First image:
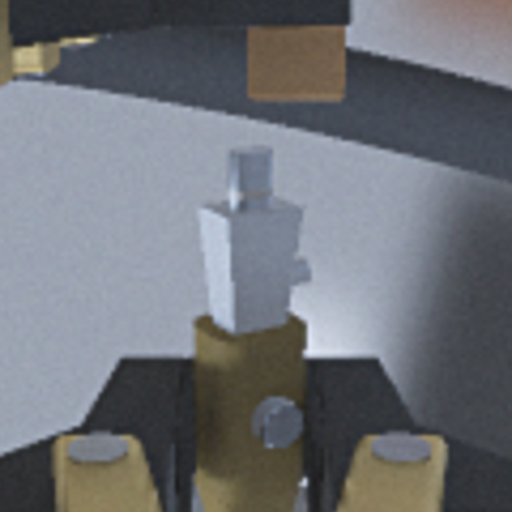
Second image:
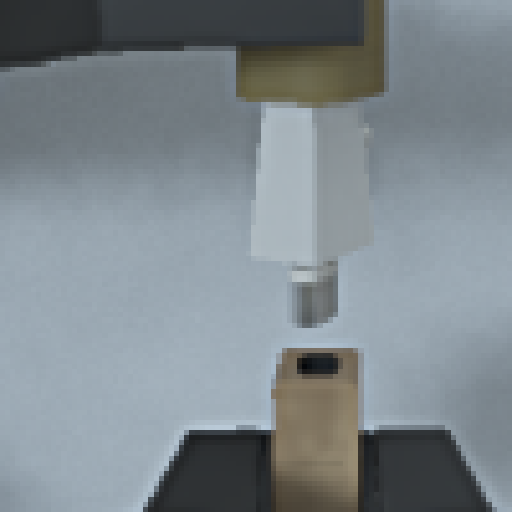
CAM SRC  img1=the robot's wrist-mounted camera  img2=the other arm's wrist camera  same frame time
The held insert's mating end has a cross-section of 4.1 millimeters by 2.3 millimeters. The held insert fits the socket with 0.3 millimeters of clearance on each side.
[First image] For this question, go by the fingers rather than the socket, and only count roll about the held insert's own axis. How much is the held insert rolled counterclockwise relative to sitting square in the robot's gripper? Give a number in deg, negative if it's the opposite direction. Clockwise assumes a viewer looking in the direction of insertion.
-31
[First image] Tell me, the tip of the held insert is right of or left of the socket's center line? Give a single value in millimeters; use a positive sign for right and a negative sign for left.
-4
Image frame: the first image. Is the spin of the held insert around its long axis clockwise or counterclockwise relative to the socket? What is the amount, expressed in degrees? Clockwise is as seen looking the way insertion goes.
clockwise, 31°
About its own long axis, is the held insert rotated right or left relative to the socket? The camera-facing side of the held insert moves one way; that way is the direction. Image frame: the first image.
right
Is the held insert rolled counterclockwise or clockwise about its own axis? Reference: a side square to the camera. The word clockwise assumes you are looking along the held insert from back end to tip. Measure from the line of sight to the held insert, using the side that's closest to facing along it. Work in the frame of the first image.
clockwise
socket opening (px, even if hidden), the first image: (294, 94)
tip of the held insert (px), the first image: (251, 149)
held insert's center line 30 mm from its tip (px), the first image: (248, 460)
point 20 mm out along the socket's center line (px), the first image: (290, 314)
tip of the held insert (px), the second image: (313, 318)
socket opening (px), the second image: (318, 364)
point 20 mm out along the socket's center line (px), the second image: (317, 96)
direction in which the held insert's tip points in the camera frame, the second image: [0.01, 0.87, 0.49]
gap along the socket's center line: 5 mm
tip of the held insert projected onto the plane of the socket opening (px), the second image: (313, 382)
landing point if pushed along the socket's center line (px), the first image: (251, 94)
